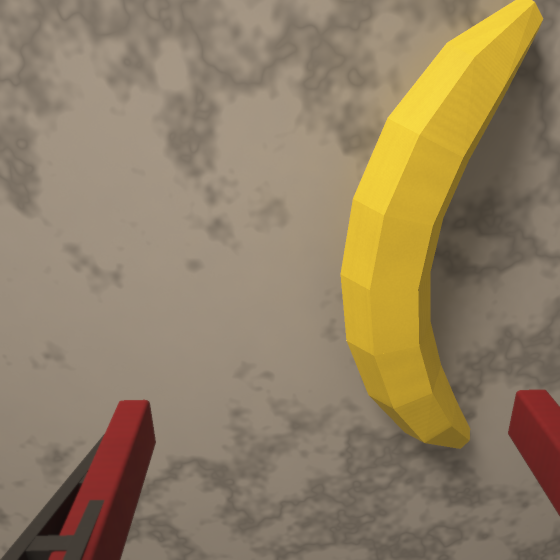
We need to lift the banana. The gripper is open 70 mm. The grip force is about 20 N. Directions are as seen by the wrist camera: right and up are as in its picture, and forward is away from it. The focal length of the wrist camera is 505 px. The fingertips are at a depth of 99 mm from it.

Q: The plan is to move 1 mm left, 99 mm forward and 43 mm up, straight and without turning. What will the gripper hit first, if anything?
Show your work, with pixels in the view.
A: Path of the gripper's tip: (332, 416) to (302, 237)
Height above the table: 120 mm to 12 mm
After 90 mm, a finger hits the banana at (403, 264).
Answer: The banana

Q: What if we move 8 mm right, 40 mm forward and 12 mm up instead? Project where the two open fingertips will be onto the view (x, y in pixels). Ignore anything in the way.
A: (217, 337) and (471, 330)
